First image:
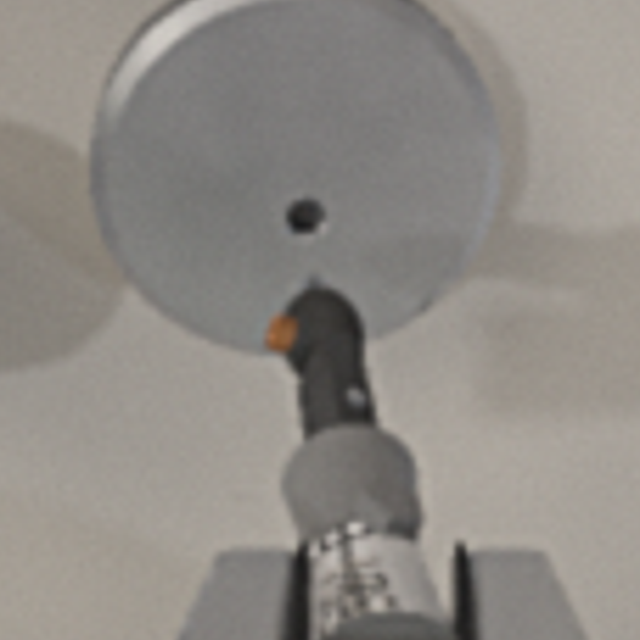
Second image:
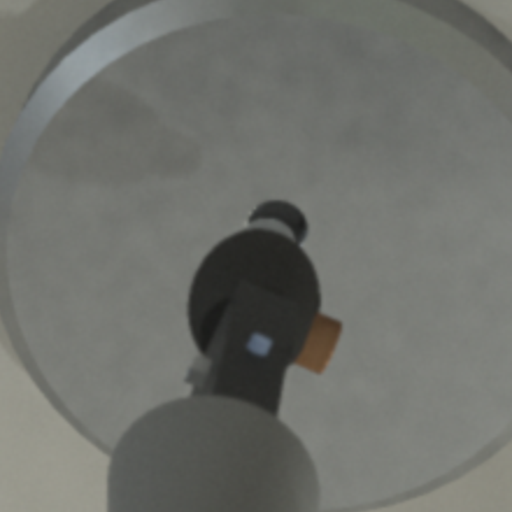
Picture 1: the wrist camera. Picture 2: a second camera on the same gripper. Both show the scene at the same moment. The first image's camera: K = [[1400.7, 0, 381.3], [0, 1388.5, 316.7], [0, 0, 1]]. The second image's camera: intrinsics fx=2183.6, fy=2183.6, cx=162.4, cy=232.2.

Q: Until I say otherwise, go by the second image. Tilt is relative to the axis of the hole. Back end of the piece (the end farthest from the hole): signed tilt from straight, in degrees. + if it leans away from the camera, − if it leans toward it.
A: -3°
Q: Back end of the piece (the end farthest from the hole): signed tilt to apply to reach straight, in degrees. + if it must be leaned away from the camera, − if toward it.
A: 3°
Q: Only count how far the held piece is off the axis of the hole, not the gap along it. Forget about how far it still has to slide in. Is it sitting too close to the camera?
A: Yes
